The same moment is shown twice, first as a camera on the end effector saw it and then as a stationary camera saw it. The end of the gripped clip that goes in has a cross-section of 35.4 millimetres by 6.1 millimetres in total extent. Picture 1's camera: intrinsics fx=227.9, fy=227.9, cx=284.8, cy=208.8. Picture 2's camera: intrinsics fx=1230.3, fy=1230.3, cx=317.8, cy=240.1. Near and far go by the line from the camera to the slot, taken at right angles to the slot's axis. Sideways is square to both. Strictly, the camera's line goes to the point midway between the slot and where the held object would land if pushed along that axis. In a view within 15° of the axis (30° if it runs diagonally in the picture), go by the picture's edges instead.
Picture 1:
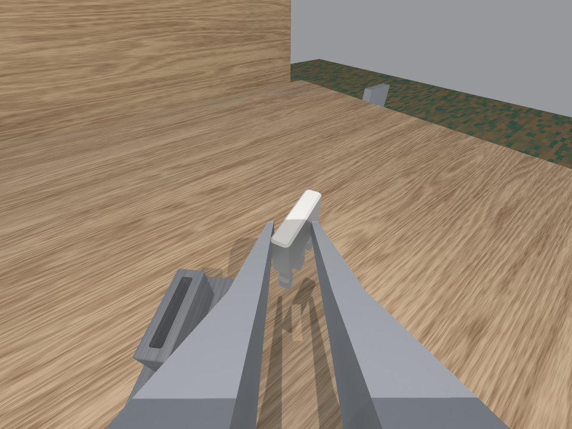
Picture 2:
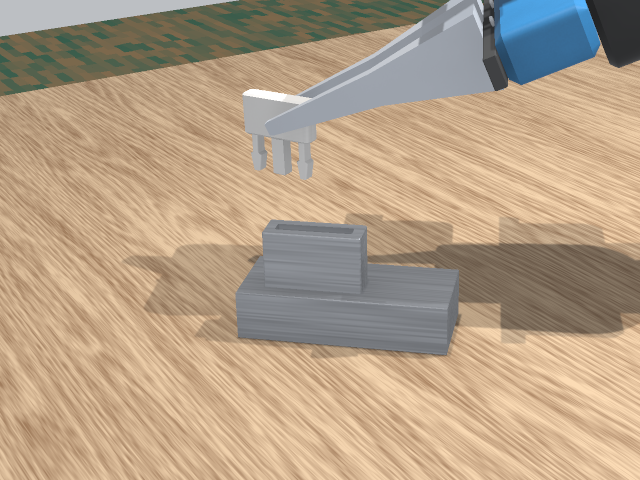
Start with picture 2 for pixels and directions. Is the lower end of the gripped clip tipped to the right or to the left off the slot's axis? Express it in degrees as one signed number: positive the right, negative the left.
1.2
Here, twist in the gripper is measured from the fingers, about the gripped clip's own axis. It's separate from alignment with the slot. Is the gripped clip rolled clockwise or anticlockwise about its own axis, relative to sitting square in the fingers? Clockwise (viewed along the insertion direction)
clockwise
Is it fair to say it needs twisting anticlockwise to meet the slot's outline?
Yes
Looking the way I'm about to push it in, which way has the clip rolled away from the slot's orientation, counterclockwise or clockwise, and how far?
Clockwise, 21.0°.
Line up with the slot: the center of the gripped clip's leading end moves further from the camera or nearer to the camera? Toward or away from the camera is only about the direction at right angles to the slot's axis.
nearer
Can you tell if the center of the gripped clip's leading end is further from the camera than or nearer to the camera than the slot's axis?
further
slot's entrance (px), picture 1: (173, 308)
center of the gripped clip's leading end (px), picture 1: (297, 264)
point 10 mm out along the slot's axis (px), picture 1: (165, 299)
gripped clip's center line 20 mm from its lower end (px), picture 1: (297, 242)
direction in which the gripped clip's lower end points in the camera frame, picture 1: [0.02, 0.74, 0.67]
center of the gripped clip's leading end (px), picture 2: (282, 172)
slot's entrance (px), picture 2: (314, 228)
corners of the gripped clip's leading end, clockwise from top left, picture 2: (254, 169), (261, 165), (312, 176), (305, 180)
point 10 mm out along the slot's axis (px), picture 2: (313, 208)
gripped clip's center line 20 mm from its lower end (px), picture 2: (280, 135)
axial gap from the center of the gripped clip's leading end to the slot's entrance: 2.9 mm
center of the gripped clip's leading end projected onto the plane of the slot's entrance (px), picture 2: (283, 178)
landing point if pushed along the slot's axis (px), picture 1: (296, 267)
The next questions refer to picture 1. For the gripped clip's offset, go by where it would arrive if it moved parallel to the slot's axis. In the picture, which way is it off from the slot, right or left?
right
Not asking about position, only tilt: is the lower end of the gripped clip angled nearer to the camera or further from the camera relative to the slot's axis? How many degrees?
1.3 deg nearer
